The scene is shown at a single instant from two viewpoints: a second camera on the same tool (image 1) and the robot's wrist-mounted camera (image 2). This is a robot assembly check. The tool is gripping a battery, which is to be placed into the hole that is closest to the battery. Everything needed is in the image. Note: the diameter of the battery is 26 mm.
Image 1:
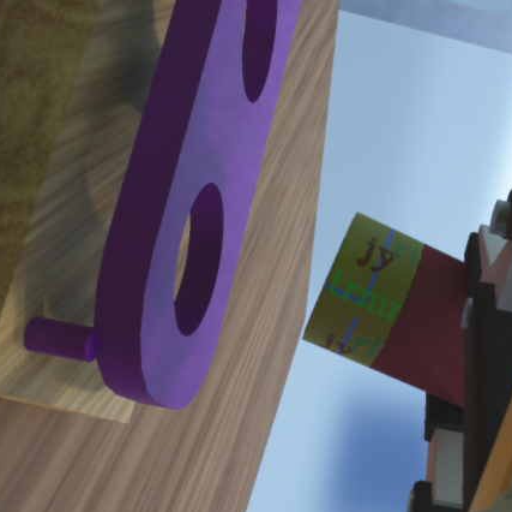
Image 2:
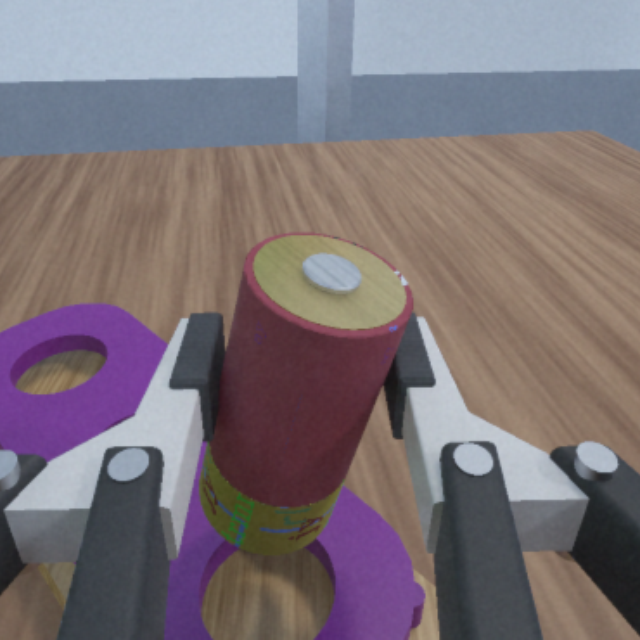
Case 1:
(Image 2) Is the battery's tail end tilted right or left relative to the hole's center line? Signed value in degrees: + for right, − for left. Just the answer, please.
12

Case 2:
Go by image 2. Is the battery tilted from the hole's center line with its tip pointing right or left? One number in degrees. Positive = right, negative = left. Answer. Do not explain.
-12

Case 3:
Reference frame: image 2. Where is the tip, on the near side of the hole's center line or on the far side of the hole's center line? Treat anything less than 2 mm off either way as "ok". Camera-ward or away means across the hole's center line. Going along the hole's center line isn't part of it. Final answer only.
far side

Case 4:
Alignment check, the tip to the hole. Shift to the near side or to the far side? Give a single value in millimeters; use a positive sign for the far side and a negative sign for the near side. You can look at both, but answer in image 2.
-5

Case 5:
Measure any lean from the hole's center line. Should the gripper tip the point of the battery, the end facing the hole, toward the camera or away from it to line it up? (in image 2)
Toward the camera

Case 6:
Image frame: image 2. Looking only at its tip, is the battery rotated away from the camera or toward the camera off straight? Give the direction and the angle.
Away from the camera, 4°
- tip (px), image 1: (328, 275)
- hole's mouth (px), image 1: (201, 260)
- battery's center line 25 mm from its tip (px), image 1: (447, 328)
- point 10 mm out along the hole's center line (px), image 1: (257, 272)
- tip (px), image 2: (267, 487)
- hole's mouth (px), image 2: (268, 583)
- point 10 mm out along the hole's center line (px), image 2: (266, 552)
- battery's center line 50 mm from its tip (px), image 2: (330, 276)
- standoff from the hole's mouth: 22 mm
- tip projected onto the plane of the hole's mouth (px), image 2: (270, 559)
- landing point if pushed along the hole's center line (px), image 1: (209, 250)
